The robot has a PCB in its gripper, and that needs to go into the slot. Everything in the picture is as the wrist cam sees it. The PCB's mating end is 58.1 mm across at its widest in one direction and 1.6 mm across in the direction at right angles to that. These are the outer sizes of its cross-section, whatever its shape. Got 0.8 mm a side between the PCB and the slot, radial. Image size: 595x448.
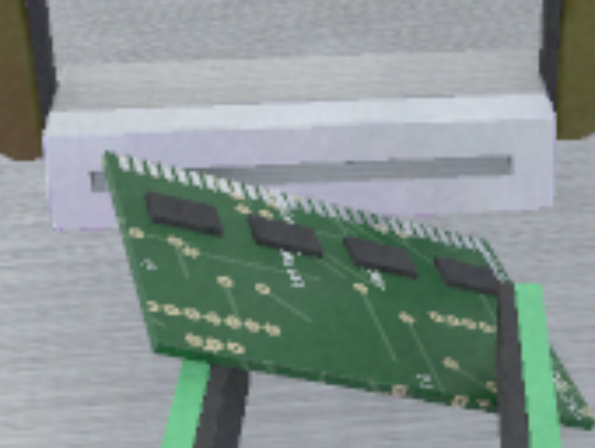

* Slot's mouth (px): (304, 173)
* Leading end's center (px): (304, 202)
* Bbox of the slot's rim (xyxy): [89, 155, 513, 192]
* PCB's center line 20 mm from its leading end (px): (343, 287)
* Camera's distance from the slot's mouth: 22.7 cm
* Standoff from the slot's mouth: 9.0 mm
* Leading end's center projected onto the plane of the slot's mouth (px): (303, 170)
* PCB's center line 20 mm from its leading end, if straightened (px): (307, 281)
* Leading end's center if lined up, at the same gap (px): (304, 205)
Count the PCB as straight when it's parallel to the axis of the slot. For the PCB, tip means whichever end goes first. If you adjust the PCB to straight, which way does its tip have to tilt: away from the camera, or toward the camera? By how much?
Away from the camera, 4 degrees
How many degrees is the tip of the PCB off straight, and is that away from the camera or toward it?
4°, toward the camera
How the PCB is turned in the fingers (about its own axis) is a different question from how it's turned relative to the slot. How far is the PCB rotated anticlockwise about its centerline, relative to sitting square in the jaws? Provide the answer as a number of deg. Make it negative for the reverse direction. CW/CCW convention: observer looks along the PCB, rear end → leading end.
-26
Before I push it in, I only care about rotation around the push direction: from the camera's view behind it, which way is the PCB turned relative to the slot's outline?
Clockwise
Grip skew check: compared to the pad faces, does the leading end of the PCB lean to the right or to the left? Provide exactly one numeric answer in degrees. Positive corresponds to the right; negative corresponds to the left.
-18
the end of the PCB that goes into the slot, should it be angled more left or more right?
right
